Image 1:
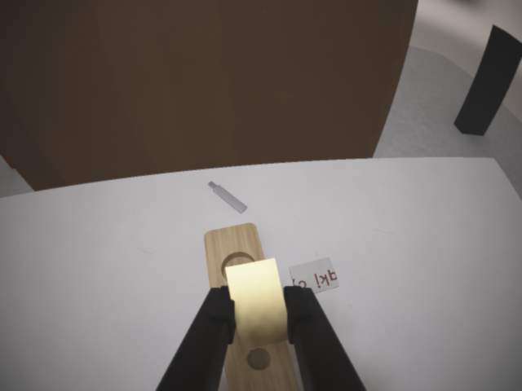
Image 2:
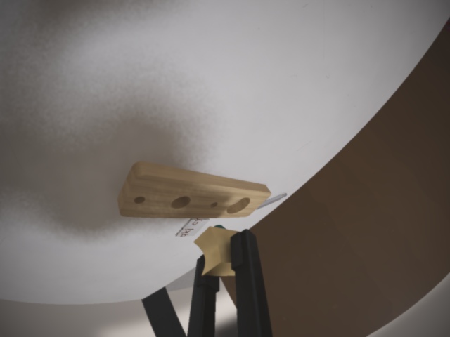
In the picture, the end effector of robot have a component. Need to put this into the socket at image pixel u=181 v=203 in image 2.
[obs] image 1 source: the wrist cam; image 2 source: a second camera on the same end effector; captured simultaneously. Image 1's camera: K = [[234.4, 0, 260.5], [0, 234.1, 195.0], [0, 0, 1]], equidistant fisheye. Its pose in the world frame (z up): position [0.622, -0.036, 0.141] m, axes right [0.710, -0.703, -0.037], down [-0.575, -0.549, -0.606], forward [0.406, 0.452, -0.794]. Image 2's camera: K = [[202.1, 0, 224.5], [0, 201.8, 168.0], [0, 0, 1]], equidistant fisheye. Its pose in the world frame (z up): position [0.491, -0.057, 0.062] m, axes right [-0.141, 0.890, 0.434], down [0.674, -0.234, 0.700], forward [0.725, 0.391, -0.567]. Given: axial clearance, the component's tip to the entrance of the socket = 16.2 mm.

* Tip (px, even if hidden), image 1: (259, 302)
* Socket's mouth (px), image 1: (258, 359)
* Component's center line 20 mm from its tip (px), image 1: (258, 303)
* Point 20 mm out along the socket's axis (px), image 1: (256, 360)
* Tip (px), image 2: (217, 227)
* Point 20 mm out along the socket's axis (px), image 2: (191, 227)
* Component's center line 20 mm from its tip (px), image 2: (224, 248)
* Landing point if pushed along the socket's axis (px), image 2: (209, 211)
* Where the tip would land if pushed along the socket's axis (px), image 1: (260, 307)

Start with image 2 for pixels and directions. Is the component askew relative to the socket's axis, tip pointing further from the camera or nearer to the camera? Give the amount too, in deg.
Further, 10°

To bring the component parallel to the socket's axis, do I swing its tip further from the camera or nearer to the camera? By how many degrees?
Nearer, 10°

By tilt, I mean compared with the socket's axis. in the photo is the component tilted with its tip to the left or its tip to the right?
right

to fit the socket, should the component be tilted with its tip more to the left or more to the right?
left

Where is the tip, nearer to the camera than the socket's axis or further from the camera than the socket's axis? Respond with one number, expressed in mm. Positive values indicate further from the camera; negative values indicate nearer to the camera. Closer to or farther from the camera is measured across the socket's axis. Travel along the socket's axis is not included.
29.9

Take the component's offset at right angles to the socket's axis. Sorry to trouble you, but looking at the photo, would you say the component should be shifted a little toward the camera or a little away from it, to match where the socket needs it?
toward
